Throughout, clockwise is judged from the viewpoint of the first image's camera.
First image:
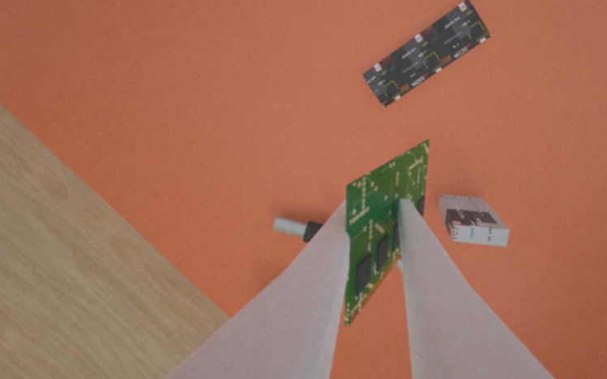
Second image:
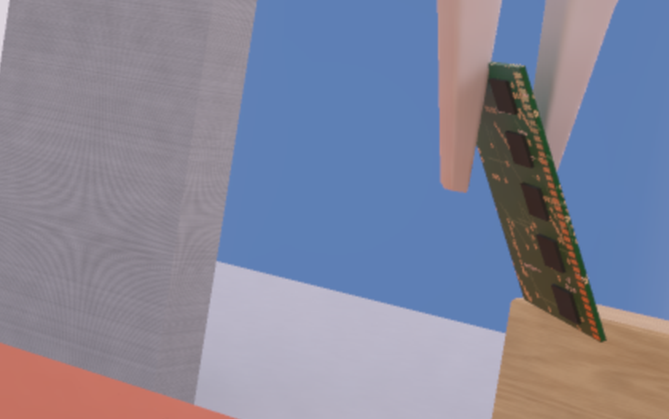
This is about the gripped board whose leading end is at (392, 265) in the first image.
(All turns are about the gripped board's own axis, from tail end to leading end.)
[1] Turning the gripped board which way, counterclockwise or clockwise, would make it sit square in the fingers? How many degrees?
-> 28° counterclockwise
